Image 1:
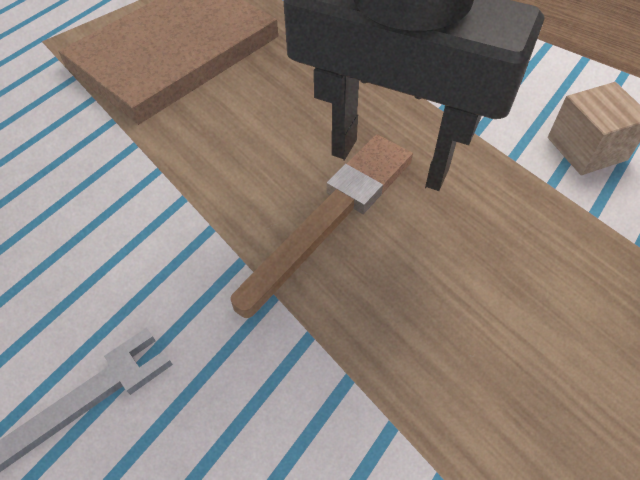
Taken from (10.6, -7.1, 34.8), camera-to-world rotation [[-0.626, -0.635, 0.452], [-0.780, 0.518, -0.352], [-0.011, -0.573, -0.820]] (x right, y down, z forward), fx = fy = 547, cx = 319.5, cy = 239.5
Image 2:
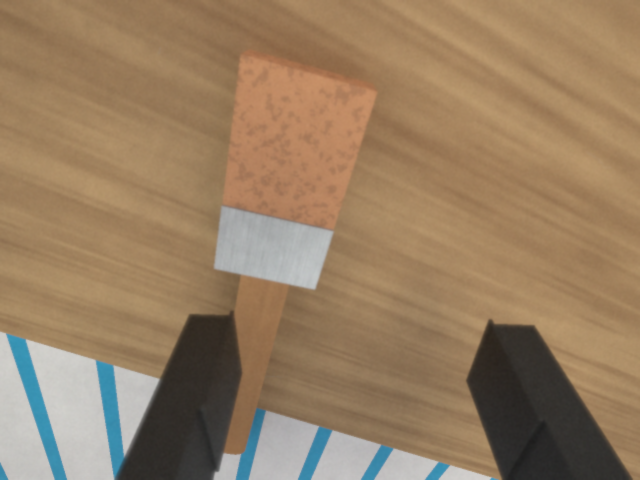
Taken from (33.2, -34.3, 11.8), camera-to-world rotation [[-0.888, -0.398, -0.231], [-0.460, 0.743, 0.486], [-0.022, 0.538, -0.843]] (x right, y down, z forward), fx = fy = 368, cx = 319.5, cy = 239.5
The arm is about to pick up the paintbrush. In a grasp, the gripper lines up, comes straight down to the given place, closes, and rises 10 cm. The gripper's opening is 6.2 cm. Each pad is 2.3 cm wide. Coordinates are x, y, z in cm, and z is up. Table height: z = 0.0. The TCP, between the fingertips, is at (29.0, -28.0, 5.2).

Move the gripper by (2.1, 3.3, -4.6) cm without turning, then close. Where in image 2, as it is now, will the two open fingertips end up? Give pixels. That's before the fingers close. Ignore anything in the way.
(184, 286) and (341, 291)

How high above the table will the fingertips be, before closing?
0.6 cm

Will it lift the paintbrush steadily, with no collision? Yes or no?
Yes

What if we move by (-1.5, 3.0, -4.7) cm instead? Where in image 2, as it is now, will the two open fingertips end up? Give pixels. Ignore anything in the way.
(270, 311) and (418, 316)
